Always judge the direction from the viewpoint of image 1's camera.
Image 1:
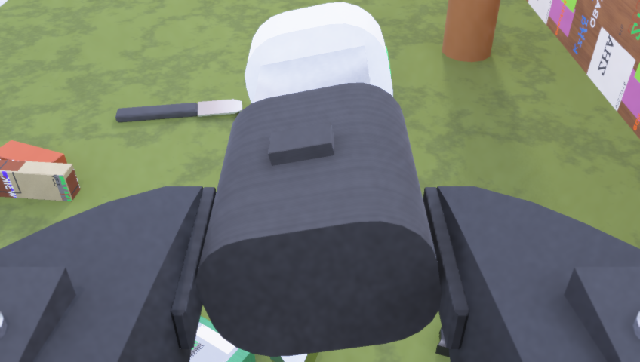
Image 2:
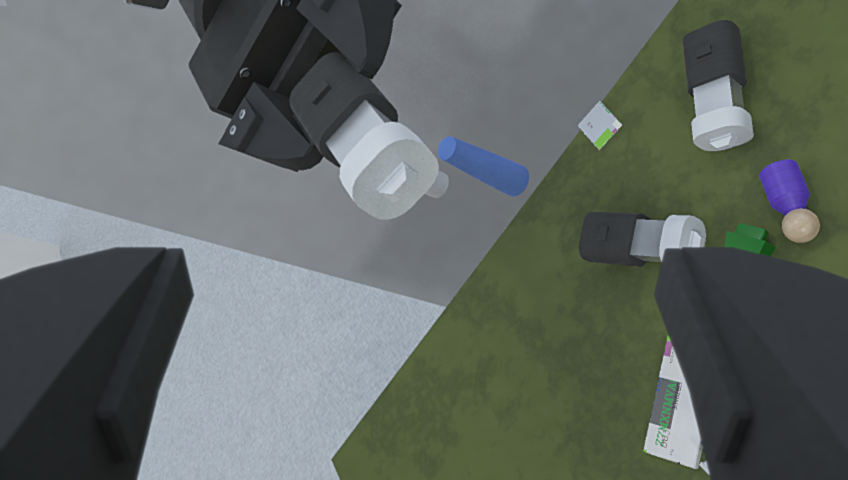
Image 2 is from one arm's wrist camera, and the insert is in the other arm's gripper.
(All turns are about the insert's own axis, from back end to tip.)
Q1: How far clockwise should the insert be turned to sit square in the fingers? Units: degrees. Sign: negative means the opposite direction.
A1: 12
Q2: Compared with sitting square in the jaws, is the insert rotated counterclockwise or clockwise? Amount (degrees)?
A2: counterclockwise, 12°
